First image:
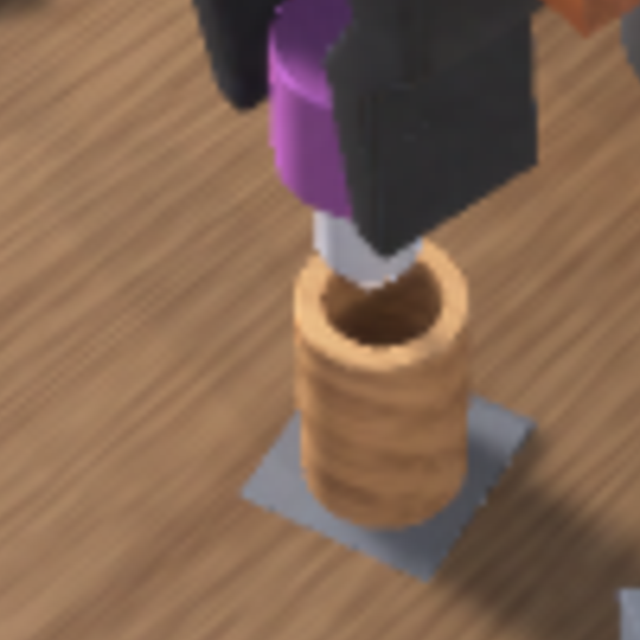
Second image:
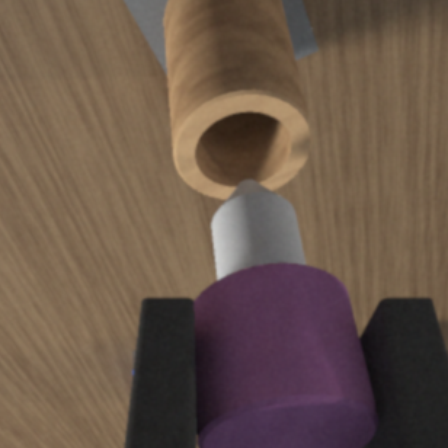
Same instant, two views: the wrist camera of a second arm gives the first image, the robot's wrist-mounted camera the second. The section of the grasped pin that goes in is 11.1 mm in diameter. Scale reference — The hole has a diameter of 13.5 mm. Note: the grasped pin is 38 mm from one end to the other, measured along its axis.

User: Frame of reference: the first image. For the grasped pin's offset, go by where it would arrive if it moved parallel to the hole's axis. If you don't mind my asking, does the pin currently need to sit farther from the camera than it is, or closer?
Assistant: farther
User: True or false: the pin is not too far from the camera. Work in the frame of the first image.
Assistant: True
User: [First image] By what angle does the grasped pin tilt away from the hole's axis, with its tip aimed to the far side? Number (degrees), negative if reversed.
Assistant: 0
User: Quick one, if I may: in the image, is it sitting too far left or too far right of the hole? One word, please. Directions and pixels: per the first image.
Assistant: left
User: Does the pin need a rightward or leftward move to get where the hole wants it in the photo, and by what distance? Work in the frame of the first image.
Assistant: Rightward, 1 mm
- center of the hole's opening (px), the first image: [382, 298]
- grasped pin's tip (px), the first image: [370, 279]
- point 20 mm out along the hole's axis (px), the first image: [381, 179]
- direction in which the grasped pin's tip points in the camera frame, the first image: [0.04, 0.58, 0.82]
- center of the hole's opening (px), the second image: [243, 151]
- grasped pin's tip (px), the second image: [247, 186]
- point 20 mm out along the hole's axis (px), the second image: [260, 264]
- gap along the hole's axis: 5 mm
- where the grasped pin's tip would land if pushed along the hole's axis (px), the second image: [244, 161]
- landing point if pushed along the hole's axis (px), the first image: [370, 308]
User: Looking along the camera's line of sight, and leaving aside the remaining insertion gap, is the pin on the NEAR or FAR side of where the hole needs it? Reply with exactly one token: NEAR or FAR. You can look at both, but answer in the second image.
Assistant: FAR
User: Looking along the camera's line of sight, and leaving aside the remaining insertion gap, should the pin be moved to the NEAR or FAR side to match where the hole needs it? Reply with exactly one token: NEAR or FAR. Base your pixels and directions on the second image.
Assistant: NEAR
